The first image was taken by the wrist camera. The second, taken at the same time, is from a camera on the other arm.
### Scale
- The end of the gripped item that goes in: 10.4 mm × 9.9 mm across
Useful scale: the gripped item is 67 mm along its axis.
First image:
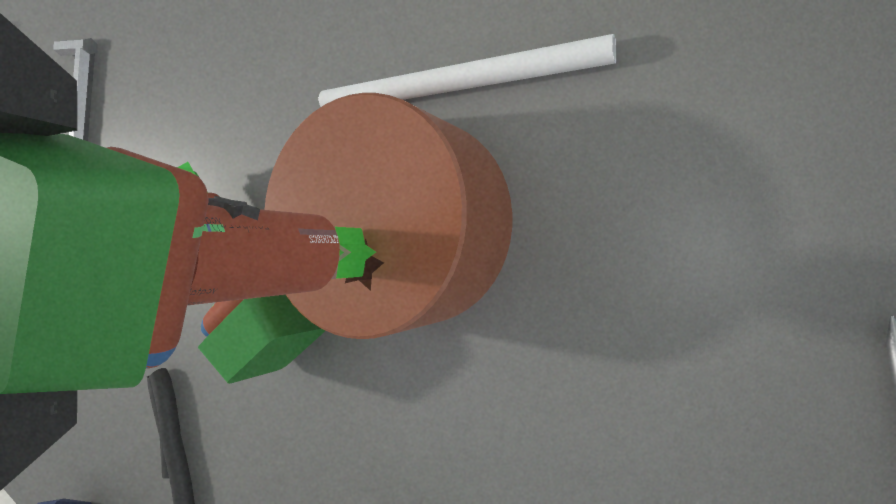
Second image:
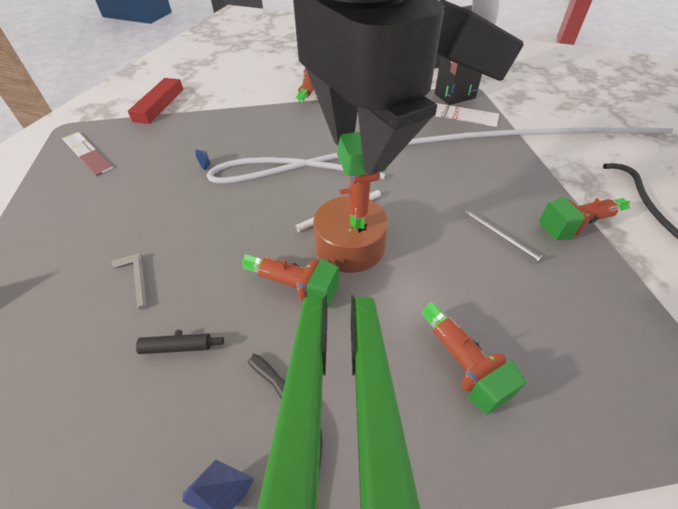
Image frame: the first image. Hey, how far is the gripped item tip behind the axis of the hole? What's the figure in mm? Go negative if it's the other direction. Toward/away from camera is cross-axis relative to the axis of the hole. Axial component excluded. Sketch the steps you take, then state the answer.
The first image: leading end at (356, 252), hole at (361, 265)
The second image: leading end at (357, 225), hole at (361, 227)
Let g be the gap along the axis, d the offset away from the first image's camera, and s the offset downward in the first image
s ≈ -2.9 mm
In the first image it looks 0.9 mm out along the axis: 0.58 g + 0.81 d + 0.02 s = 0.9
In the second image it looks 1.4 mm out along the axis: 0.71 g - 0.41 d - 0.57 s = 1.4
Solving: g = 0.2 mm, d = 1.0 mm
Answer: 1.0
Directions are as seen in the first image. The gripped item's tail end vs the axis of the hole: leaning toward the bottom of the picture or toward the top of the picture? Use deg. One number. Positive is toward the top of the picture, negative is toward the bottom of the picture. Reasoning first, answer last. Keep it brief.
Leading end at (356, 252)
50 mm back along its center line: (132, 255)
If it were straight, that would be at (128, 252)
The difference has a component of 2.6 px toward the bottom of the picture
At about 7.6 px/mm, that's 2.6 / 7.6 = 0.3 mm
Its tail end leans asin(0.3 / 50) = 0° that way
Answer: 0
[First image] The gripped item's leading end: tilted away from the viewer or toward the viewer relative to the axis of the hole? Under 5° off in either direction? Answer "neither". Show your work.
If it were straight, the gripped item would be seen about 36° from end-on
It's seen about 35° from end-on
Its tail end leans 36 - 35 = 1° toward the viewer, so its leading end points away from the viewer
Answer: neither
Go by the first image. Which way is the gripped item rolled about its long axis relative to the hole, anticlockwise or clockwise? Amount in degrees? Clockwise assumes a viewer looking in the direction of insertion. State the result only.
5° clockwise
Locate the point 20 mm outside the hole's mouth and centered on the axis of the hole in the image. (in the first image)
(296, 268)
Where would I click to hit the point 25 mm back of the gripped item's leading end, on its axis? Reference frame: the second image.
(359, 198)
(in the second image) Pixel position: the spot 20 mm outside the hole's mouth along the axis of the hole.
(362, 206)
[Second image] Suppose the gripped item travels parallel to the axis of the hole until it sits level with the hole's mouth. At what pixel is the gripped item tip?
(357, 225)
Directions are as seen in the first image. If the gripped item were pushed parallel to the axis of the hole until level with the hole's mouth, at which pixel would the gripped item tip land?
(357, 252)
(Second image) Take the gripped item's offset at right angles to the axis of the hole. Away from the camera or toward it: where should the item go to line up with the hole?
Toward it
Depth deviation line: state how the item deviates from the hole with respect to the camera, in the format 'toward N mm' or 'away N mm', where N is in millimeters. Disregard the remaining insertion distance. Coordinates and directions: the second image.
away 1.7 mm
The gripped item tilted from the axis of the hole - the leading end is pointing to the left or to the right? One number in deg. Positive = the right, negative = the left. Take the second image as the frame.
-1
